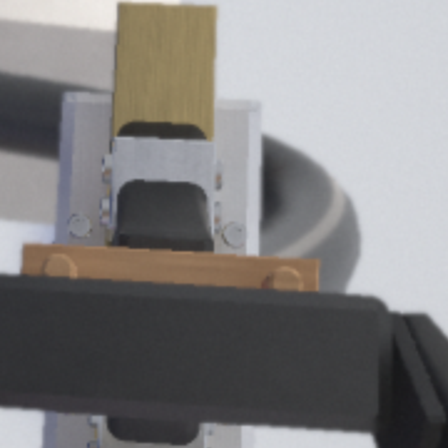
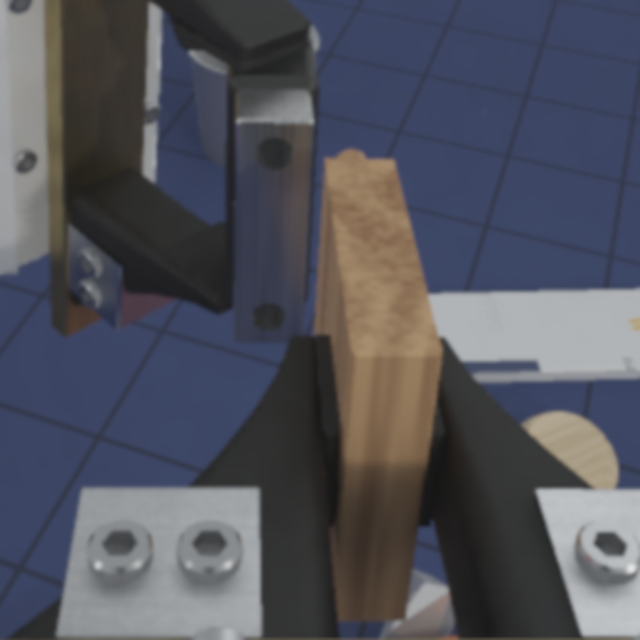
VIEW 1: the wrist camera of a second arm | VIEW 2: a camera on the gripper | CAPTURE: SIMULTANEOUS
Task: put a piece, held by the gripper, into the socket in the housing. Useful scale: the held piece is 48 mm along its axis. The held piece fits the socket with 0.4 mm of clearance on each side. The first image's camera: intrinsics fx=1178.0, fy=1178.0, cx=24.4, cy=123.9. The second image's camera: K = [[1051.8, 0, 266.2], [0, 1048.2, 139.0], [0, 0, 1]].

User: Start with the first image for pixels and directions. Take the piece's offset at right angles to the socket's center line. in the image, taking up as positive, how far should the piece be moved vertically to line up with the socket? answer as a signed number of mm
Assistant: -10.6 mm
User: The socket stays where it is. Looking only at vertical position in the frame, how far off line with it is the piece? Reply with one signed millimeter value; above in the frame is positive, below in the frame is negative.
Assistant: +10.6 mm
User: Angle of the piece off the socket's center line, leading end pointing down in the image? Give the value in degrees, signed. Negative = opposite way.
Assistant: 0
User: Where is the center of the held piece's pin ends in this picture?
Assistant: (171, 276)
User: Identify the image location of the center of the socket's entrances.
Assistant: (166, 359)
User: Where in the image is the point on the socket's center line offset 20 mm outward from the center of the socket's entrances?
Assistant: (160, 364)
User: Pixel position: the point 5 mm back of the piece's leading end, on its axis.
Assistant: (169, 280)
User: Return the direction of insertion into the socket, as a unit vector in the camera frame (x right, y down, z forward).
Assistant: [-0.07, -0.23, -0.97]
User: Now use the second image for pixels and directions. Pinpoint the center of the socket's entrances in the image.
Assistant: (271, 239)
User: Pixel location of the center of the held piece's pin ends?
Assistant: (343, 247)
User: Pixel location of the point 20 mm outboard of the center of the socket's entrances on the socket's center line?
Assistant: (274, 323)
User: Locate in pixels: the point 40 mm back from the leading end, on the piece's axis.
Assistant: (373, 445)
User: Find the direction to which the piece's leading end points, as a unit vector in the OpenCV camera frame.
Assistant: [-0.02, -0.48, 0.88]
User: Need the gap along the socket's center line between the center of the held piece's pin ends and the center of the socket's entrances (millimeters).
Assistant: 2.4 mm
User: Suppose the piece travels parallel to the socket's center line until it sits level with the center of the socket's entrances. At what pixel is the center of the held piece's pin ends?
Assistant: (342, 238)
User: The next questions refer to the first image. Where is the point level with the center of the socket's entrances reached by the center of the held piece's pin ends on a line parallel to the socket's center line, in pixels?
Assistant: (172, 274)
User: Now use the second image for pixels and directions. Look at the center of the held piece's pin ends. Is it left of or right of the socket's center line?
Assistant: Right
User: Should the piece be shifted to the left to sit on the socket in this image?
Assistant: Yes
